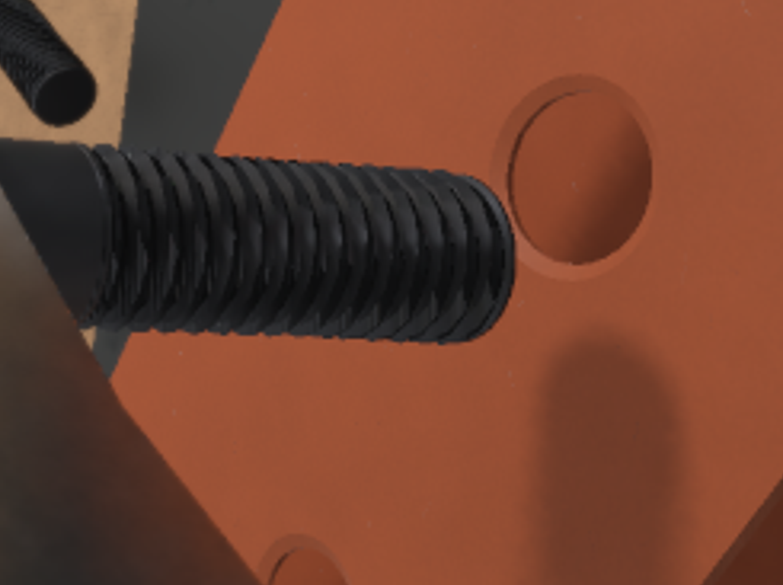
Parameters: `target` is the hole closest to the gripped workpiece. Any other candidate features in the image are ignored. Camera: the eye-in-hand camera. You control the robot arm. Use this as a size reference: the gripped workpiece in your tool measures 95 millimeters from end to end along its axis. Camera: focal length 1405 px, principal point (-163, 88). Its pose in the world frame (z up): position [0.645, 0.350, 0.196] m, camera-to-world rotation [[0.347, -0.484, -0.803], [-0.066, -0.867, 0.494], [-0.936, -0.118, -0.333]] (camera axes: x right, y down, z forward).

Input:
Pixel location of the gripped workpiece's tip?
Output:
(459, 257)

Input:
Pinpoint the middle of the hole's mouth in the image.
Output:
(569, 176)

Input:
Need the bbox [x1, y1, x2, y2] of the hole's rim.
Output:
[501, 91, 646, 264]

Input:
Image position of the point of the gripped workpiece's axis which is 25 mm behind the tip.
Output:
(266, 246)

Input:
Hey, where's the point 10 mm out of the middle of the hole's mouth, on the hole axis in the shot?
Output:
(506, 168)

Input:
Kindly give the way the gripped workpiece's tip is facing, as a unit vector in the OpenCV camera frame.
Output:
[0.96, 0.08, 0.26]

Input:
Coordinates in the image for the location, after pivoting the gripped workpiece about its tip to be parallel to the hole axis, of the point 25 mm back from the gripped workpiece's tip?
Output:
(277, 239)

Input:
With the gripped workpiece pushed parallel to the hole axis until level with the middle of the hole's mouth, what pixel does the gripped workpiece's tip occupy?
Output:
(600, 271)

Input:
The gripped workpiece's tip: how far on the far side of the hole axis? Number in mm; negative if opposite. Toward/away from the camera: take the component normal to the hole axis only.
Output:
-5.8

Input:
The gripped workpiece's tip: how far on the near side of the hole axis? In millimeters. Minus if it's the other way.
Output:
5.8

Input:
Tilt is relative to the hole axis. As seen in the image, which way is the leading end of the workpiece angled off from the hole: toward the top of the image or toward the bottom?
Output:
top

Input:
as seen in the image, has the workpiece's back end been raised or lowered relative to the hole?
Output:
it's been lowered.

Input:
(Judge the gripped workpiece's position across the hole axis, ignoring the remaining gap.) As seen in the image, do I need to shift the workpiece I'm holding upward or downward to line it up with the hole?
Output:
upward

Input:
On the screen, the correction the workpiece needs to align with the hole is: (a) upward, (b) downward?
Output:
(a) upward

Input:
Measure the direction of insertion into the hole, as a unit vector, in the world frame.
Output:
[0.00, 0.00, -1.00]

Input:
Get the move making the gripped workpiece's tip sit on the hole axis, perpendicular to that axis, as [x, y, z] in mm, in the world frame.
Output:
[0.3, 12.5, 0.0]

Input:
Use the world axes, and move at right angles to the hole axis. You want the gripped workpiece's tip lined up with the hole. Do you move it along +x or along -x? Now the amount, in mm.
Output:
0.3 mm +x

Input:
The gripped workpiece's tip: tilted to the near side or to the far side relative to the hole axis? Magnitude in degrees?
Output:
4° to the near side

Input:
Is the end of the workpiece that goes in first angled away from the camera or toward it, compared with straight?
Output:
toward
